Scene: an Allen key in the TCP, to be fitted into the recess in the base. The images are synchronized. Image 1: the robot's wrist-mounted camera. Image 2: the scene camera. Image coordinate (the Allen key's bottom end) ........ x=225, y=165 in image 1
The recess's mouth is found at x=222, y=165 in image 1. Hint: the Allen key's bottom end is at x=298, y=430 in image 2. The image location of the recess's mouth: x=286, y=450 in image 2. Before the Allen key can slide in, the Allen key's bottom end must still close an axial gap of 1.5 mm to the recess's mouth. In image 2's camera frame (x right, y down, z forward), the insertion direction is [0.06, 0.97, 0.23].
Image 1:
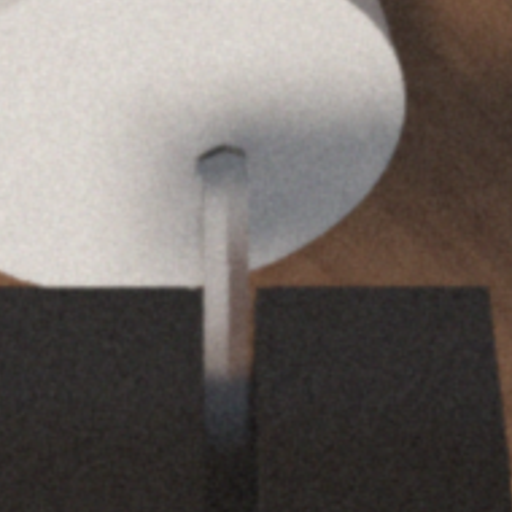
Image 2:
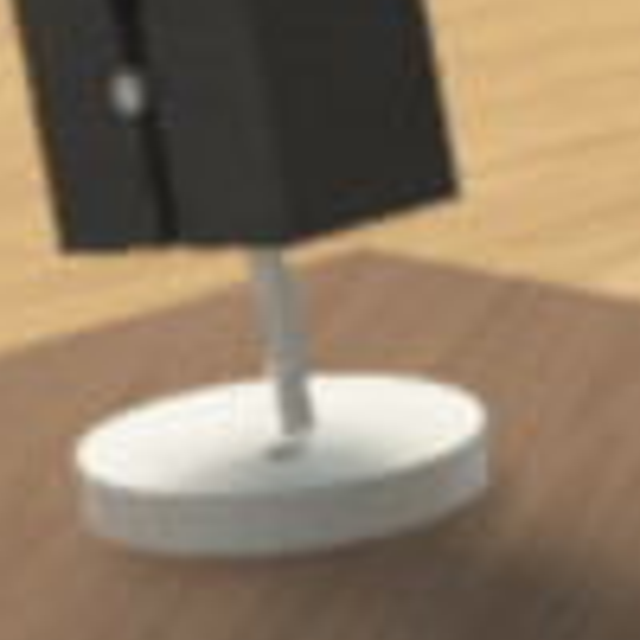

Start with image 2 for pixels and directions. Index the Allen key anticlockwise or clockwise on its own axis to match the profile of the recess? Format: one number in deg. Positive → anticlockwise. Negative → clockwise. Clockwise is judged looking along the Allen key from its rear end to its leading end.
-1
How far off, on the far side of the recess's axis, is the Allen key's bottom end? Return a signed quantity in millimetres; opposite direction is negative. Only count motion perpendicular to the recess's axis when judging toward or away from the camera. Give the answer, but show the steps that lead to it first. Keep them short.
Image 2: leading end at x=298, y=430, recess at x=286, y=450
Image 1: leading end at x=225, y=165, recess at x=222, y=165
Let g be the gap along the axis, d the offset away from image 2's camera, and s the offset to the right in image 2
s ≈ 1.3 mm
In image 2 it looks 1.7 mm out along the axis: 0.96 g + 0.27 d = 1.7
In image 1 it looks 0.1 mm out along the axis: 0.77 g - 0.48 d - 0.43 s = 0.1
Solving: g = 1.5 mm, d = 1.0 mm
So: 1.0
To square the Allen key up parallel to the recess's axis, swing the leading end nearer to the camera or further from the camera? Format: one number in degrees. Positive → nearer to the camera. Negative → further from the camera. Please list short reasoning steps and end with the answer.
If it were straight, the Allen key would be seen about 74° from end-on
It's seen about 81° from end-on
Its rear end leans 81 - 74 = 7° further from the camera, so its leading end points nearer to the camera
So: -7
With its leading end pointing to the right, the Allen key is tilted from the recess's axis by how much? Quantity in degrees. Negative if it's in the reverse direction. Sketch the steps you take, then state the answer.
Leading end at x=298, y=430
10 mm back along its center line: x=278, y=322
If it were straight, that would be at x=288, y=323
The difference has a component of 10.0 px to the left
At about 11.29 px/mm, that's 10.0 / 11.29 = 0.9 mm
Its rear end leans asin(0.9 / 10) = 5° that way, so its leading end points to the right
So: 5
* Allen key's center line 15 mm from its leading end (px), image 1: x=227, y=330
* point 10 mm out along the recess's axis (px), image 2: x=276, y=343
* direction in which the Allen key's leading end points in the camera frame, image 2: [0.17, 0.98, 0.13]
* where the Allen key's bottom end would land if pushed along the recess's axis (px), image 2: x=300, y=445
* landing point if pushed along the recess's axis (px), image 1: x=222, y=150
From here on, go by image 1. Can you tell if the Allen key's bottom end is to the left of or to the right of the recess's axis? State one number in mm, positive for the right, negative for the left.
0.2
